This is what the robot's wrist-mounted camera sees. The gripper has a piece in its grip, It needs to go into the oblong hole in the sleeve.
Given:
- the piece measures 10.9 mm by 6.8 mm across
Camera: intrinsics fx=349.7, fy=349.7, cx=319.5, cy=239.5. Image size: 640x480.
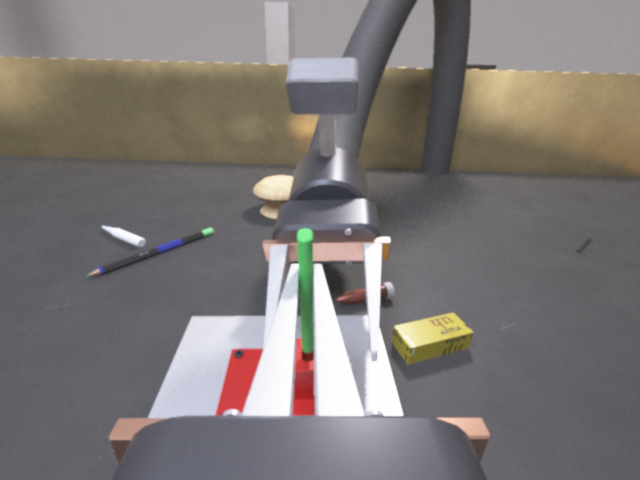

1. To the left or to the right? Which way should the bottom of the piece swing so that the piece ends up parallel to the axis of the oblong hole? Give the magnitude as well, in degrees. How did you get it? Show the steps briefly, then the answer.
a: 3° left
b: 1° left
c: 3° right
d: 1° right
Bottom at [308, 345]
50 mm back along its center line: [306, 274]
If it were straight, that would be at [308, 269]
The difference has a component of 2.7 px to the left
At about 2.06 px/mm, that's 2.7 / 2.06 = 1.3 mm
Its top leans asin(1.3 / 50) = 1° that way, so its bottom points to the right
Answer: b
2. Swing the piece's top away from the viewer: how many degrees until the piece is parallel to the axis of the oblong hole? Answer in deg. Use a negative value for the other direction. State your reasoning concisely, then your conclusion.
If it were straight, the piece would be seen about 46° from end-on
It's seen about 41° from end-on
Its top leans 46 - 41 = 5° toward the viewer, so its bottom points away from the viewer
Answer: 5
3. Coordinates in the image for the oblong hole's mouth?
[308, 353]
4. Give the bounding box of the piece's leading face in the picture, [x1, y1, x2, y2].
[303, 339, 313, 352]
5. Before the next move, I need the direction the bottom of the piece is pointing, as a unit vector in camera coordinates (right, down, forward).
[0.00, 0.84, 0.54]
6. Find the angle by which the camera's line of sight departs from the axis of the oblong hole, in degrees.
44°
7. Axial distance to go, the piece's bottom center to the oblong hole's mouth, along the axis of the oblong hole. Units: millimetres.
6.9 mm
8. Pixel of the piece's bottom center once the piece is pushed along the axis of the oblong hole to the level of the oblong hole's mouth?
[308, 354]
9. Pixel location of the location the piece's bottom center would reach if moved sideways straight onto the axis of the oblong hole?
[308, 344]
